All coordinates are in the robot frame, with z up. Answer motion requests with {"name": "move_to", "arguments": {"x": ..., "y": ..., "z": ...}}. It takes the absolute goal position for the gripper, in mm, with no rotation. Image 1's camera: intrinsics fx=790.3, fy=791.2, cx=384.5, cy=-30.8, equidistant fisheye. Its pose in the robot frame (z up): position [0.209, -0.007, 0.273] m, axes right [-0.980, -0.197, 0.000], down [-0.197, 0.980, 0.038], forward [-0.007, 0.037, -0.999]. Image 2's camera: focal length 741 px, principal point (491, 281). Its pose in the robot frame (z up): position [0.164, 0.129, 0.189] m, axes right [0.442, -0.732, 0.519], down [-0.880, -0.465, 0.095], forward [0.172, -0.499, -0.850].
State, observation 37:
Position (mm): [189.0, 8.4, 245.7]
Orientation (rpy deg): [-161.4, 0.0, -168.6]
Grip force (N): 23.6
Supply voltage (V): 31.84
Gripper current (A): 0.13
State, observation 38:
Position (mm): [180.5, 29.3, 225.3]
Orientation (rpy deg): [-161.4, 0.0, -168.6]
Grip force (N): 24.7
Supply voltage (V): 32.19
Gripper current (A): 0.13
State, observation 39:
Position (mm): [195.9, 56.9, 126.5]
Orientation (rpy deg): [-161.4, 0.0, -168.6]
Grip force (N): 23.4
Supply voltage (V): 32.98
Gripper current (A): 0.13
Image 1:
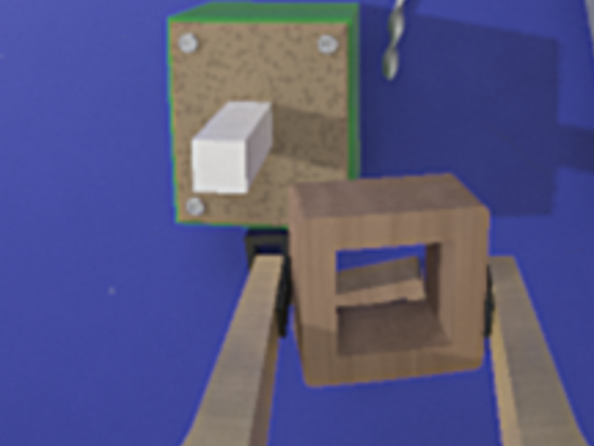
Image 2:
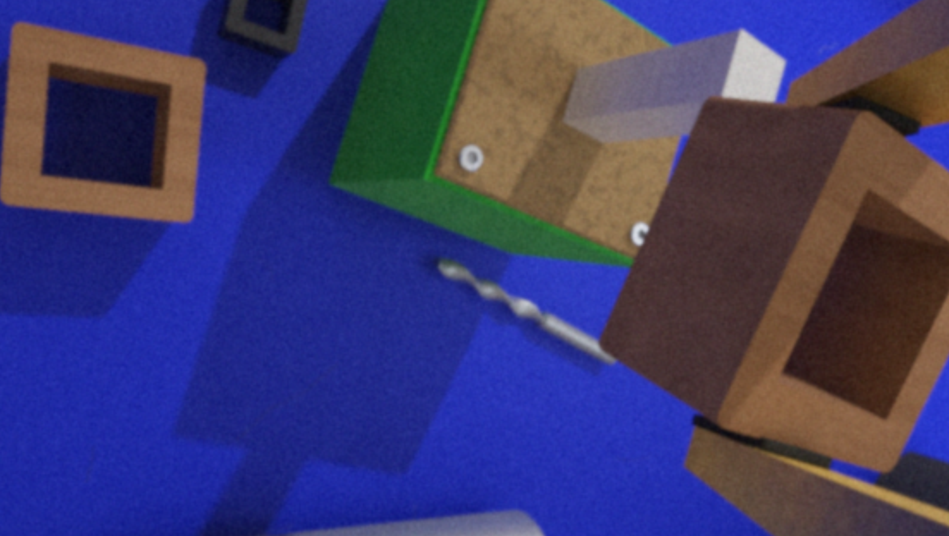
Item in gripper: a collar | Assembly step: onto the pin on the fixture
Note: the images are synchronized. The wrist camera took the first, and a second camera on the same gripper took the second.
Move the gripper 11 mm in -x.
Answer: {"name": "move_to", "arguments": {"x": 184.9, "y": 56.9, "z": 126.5}}

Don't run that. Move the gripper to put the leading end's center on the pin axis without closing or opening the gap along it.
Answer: {"name": "move_to", "arguments": {"x": 233.2, "y": 50.8, "z": 126.5}}

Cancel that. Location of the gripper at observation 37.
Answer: [189.0, 8.4, 245.7]

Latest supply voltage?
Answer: 32.98 V

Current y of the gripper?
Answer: 56.9 mm
